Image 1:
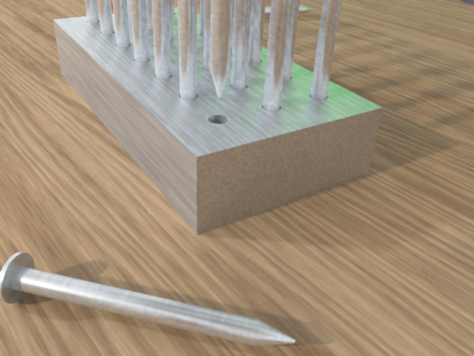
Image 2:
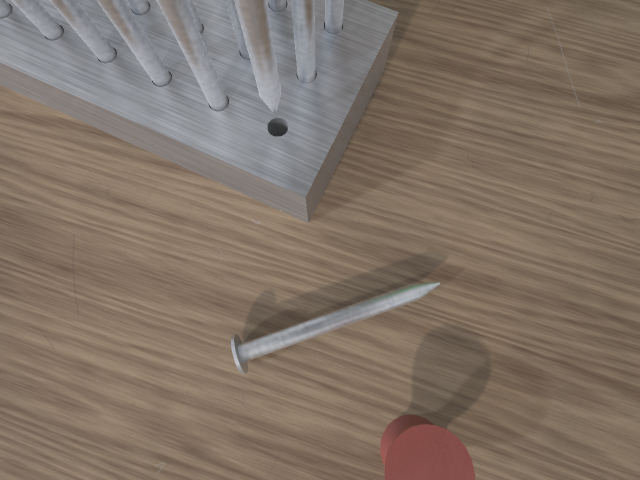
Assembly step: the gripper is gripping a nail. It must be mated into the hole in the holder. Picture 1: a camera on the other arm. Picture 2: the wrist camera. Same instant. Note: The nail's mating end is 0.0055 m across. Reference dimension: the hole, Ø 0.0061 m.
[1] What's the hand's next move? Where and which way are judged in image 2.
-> It's lined up and straight, so slide it straight in.
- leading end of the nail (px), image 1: [219, 97]
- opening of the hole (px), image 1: [218, 119]
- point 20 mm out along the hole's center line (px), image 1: [220, 53]
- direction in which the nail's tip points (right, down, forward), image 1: [-0.05, 0.84, 0.55]
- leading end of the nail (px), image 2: [274, 112]
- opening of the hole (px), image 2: [277, 127]
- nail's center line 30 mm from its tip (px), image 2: [253, 16]
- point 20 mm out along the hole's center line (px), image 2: [267, 80]
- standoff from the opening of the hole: 7.0 mm
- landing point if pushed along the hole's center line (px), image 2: [277, 126]
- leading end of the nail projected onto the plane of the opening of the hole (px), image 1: [218, 119]
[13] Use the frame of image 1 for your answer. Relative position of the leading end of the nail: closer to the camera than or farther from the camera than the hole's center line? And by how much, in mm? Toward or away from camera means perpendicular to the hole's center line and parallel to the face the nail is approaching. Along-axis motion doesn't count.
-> farther, 0.2 mm
